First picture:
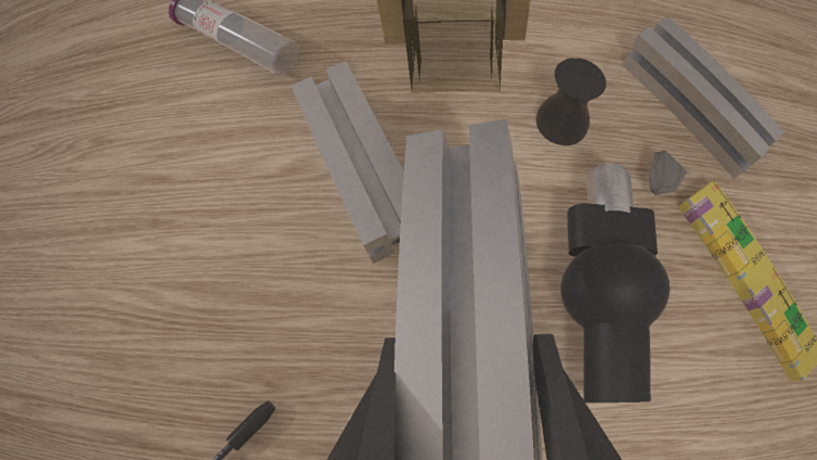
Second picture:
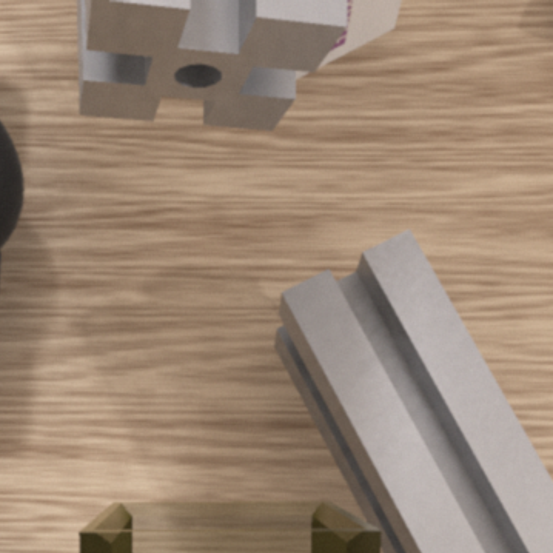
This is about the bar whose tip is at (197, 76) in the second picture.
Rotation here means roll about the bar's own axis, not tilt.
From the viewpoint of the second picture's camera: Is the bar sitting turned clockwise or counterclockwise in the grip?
clockwise
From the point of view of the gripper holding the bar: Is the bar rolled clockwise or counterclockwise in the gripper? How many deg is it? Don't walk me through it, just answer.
counterclockwise, 11°
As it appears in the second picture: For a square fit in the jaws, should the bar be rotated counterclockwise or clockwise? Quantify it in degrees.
counterclockwise, 11°
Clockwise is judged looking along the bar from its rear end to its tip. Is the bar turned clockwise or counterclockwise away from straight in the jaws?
counterclockwise
